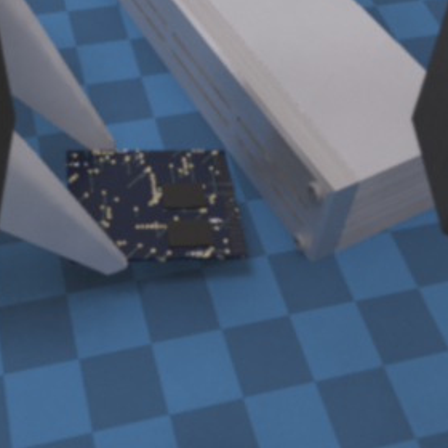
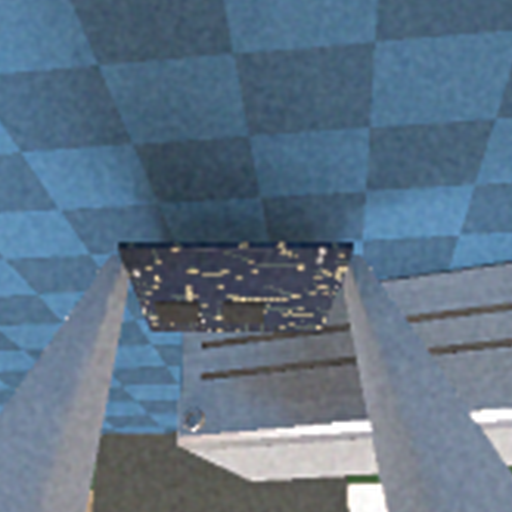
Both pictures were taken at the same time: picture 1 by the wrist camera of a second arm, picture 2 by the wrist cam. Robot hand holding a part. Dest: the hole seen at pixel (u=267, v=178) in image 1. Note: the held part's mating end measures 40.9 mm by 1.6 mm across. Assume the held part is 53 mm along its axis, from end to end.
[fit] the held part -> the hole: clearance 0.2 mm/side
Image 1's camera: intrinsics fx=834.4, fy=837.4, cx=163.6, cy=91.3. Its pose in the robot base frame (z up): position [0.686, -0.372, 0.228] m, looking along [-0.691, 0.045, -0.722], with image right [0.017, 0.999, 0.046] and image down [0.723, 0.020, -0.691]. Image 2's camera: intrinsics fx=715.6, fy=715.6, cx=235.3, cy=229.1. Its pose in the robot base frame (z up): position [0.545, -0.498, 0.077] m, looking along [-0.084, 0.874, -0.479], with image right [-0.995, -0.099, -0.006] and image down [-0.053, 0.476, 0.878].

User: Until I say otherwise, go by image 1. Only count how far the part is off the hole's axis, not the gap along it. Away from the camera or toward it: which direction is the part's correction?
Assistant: Away from the camera.
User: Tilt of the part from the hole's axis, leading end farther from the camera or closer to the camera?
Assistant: Closer
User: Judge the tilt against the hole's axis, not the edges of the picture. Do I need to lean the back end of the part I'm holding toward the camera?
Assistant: Yes.
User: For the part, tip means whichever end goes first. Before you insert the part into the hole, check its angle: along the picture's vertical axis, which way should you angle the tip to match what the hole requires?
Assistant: Up
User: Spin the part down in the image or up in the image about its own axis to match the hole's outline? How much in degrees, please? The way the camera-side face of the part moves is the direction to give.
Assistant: Up, 1°
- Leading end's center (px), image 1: (235, 201)
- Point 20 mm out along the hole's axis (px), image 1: (215, 200)
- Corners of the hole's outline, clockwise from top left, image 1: (235, 133), (303, 224), (302, 228), (234, 137)
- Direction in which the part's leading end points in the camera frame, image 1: [0.98, 0.01, 0.18]
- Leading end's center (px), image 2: (235, 328)
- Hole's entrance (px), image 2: (275, 336)
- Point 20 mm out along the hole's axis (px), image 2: (248, 308)
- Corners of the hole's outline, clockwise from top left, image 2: (201, 341), (353, 322), (354, 330), (201, 349)
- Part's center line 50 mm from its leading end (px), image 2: (235, 250)
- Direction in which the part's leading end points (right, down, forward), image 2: [0.00, 0.40, 0.92]
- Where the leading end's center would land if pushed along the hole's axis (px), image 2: (257, 348)
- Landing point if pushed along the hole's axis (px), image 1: (276, 184)
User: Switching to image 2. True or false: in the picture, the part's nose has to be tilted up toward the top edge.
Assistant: False
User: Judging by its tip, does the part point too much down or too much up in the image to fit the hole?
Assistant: up
